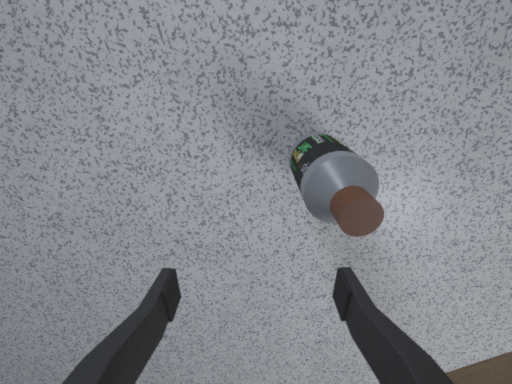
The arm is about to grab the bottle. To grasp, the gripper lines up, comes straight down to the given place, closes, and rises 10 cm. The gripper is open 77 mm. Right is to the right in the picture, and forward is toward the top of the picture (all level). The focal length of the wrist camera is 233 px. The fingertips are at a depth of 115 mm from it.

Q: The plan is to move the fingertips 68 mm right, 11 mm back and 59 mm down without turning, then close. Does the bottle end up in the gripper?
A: No

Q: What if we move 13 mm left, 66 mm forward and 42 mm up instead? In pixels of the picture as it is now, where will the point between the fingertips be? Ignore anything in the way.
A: (197, 204)

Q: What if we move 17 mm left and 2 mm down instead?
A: (222, 279)

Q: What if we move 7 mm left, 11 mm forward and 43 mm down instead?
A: (245, 217)

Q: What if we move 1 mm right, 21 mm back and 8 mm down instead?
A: (258, 298)

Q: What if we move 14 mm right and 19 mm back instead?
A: (283, 308)

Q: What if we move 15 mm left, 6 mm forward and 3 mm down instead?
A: (226, 267)

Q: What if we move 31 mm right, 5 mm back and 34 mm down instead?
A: (304, 245)
